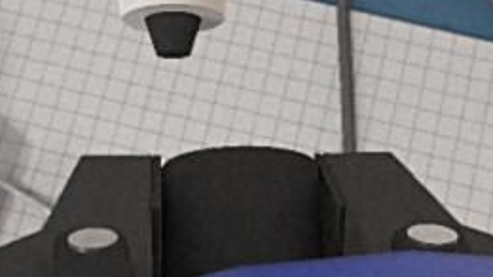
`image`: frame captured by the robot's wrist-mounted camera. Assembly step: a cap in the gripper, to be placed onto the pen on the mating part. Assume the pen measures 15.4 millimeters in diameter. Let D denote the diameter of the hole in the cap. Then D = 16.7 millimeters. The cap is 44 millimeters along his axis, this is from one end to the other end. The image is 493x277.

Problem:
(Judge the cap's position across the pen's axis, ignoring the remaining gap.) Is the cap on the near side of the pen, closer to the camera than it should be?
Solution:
Yes
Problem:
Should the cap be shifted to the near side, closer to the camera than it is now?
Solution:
No
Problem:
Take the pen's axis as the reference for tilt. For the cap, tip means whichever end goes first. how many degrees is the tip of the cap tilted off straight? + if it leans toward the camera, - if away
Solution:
-6°
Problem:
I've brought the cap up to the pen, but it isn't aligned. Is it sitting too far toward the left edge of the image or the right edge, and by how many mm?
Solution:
The right edge, 8 mm
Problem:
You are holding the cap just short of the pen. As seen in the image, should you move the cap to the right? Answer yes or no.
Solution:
No
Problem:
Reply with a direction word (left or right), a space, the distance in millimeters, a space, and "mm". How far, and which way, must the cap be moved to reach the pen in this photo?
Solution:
left 8 mm
